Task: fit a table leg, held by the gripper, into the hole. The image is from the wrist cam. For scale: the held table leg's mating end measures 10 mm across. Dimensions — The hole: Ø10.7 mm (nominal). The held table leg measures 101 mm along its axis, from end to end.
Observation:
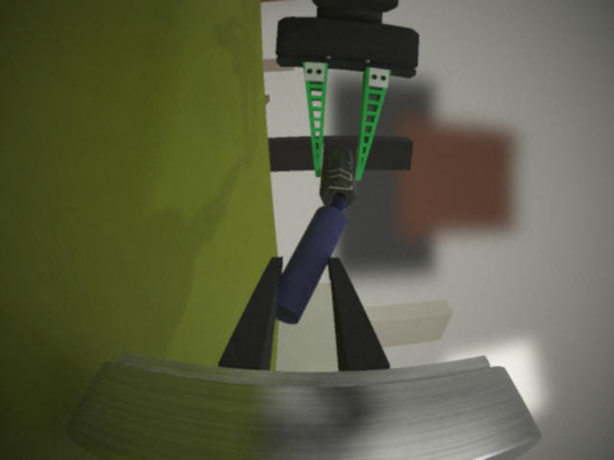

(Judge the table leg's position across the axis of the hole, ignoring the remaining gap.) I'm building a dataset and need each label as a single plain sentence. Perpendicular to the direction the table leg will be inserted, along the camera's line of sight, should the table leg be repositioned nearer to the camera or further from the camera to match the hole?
It should be repositioned further from the camera.

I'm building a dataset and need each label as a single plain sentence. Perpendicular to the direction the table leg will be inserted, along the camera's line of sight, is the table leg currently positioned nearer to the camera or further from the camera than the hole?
It is positioned nearer to the camera.

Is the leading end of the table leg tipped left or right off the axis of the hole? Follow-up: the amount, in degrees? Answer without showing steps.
Right, 17 degrees

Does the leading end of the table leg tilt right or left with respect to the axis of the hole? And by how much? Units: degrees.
Right, 17 degrees

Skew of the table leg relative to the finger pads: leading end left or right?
Right
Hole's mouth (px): [338, 197]
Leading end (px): [339, 201]
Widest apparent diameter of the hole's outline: 12 px
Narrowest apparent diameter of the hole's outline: 10 px
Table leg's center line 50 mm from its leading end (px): [315, 247]
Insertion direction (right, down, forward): [0.09, -0.70, 0.71]
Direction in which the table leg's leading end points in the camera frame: [0.37, -0.65, 0.66]
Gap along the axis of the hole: 28 mm
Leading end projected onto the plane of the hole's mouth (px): [339, 180]
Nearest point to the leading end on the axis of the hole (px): [338, 219]
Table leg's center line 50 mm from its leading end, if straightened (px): [338, 251]
